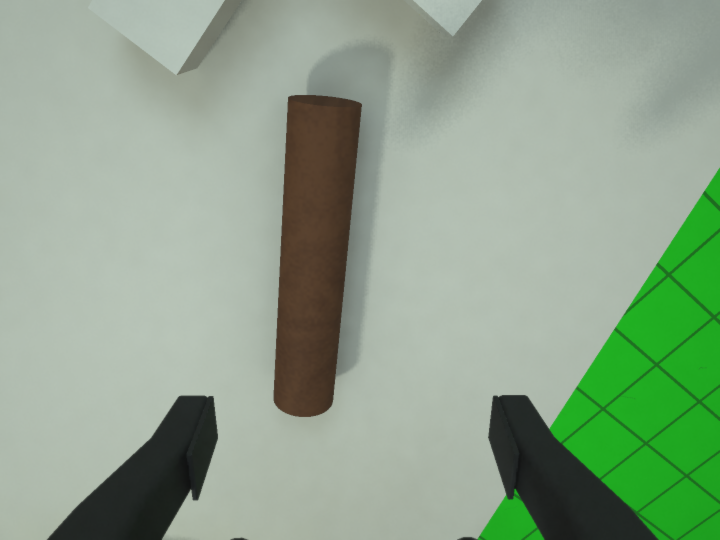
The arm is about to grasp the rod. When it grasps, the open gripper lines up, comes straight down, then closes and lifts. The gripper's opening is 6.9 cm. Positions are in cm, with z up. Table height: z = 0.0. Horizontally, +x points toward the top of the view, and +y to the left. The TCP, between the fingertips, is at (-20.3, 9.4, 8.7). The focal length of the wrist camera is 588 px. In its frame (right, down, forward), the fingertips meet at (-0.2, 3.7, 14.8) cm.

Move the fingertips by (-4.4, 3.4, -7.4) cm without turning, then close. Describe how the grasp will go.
It's held firmly, and lifts cleanly.

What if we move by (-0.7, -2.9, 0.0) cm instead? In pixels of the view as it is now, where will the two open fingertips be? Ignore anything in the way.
(331, 439) and (599, 438)

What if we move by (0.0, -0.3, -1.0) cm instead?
(236, 394) and (495, 394)

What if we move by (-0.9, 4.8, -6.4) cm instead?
(123, 324) and (316, 324)

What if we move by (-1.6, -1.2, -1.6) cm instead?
(276, 429) and (516, 429)
